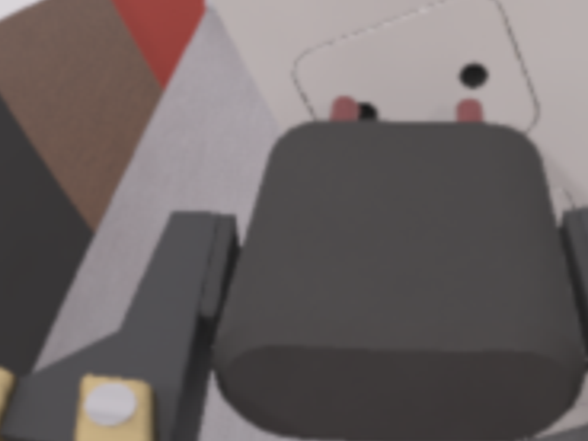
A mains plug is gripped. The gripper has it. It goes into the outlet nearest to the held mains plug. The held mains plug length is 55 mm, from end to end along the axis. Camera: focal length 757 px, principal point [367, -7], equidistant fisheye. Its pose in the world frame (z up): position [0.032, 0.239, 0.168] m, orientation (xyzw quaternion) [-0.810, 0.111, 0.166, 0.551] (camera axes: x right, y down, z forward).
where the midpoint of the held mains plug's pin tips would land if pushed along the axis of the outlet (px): [406, 88]
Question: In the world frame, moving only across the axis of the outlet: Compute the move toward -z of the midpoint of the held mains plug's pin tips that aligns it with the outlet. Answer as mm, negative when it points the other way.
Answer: 1.9
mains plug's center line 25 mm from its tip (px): [404, 210]
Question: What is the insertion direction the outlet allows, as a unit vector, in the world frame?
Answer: [0.04, 1.00, 0.00]
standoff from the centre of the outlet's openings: 6.0 mm
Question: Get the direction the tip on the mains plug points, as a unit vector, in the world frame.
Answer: [0.06, 1.00, 0.00]
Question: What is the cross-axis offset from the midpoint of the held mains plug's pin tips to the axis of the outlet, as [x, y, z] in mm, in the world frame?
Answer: [1.2, 0.0, -1.9]
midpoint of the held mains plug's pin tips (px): [407, 107]
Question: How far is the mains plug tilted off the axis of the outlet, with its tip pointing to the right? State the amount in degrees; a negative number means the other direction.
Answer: 1
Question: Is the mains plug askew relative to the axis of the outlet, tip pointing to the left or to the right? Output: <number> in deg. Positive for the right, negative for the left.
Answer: 1
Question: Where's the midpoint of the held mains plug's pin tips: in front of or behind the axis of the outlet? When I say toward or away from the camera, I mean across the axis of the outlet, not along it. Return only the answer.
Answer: in front
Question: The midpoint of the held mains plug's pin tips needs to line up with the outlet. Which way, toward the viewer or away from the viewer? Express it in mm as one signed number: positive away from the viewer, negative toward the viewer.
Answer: 1.4
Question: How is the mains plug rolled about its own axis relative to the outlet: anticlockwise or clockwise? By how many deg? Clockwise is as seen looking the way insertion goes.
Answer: clockwise, 23°
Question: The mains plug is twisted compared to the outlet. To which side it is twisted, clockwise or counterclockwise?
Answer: Clockwise
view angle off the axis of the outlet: 30°
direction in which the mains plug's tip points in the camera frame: [0.06, -0.39, 0.92]
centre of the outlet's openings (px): [418, 95]
